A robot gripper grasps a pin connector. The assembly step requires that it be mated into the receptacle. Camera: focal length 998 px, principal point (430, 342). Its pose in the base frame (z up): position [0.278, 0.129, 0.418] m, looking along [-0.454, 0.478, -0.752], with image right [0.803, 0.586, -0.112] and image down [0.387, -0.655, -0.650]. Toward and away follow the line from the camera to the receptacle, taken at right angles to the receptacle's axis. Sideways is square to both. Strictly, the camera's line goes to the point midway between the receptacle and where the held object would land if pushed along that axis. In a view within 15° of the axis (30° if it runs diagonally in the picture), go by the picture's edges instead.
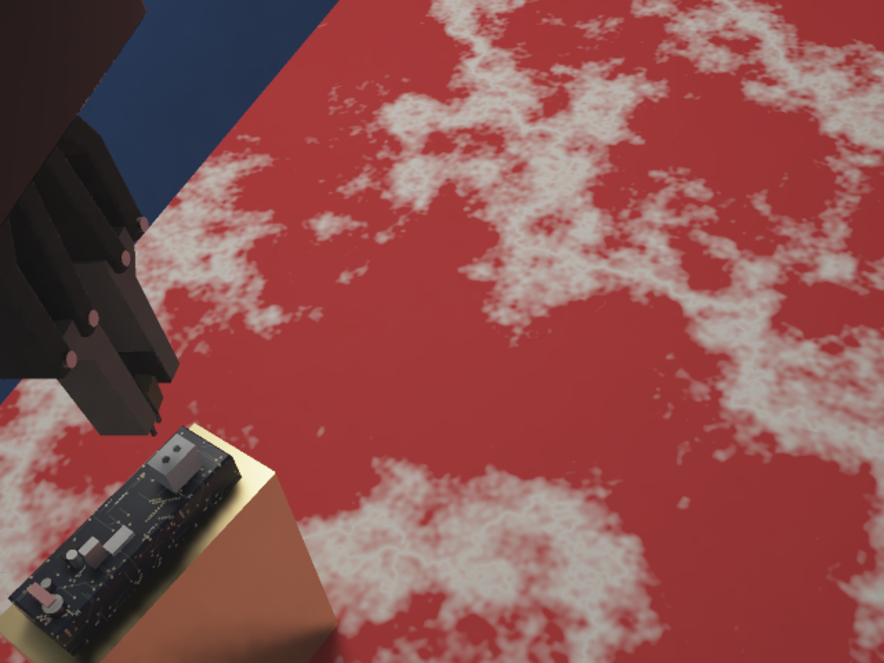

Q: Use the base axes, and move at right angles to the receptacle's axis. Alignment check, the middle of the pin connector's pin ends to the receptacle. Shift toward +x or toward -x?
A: +x
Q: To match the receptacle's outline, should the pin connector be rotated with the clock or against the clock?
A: with
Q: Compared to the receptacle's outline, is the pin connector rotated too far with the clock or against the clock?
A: against
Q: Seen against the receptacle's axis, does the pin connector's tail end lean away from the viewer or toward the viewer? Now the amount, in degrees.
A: 8° toward
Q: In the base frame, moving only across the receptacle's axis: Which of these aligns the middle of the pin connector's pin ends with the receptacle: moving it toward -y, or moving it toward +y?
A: -y
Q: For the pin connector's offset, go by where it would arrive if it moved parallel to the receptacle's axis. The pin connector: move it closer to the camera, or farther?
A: Closer
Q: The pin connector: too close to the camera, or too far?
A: Too far
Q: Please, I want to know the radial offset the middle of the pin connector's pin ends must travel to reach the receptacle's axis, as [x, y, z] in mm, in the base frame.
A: [3.0, -1.2, 0.0]
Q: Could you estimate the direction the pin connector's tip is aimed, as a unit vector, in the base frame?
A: [-0.14, 0.01, -0.99]
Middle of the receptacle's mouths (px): (171, 454)
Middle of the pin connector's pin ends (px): (156, 427)
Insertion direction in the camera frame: [0.11, 0.65, 0.75]
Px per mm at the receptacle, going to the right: 3.1
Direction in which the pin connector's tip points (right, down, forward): [0.00, 0.58, 0.81]
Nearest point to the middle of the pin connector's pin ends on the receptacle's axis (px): (160, 433)
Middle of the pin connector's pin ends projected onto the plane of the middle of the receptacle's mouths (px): (167, 447)
